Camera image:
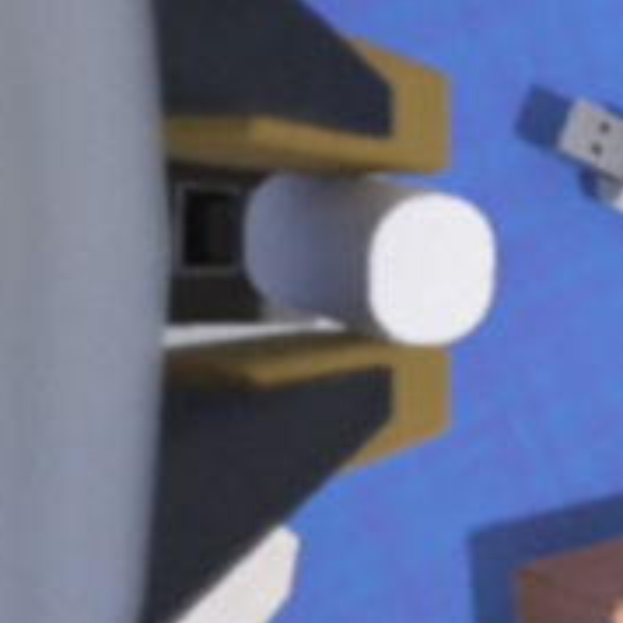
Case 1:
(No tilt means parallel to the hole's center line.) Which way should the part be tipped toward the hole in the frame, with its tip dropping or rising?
dropping
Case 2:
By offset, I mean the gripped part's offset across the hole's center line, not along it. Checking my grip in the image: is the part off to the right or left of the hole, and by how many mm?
Right, 3.9 mm
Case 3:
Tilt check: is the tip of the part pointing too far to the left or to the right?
left
